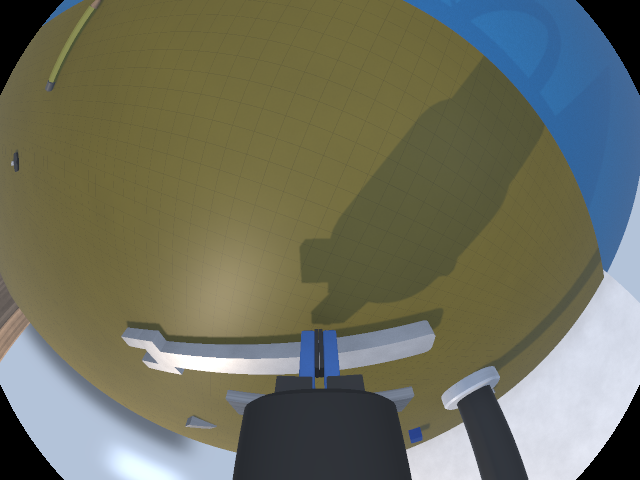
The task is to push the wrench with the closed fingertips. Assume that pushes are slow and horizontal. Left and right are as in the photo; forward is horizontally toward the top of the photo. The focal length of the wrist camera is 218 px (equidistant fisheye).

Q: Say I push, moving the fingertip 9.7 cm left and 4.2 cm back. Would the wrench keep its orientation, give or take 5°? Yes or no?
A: Yes
